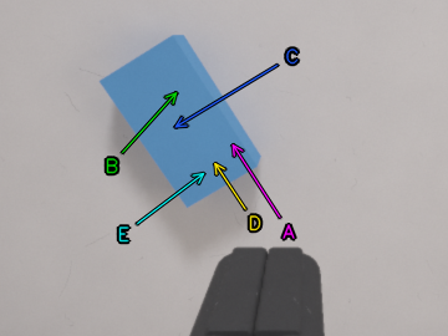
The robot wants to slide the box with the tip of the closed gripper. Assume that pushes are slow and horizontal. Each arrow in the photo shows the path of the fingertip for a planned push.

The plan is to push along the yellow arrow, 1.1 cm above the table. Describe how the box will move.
It slides along with almost no turn.

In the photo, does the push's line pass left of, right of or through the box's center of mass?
Through it

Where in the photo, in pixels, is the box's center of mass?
(185, 121)

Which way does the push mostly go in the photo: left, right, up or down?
up

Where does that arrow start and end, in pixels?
From (245, 209) to (215, 163)
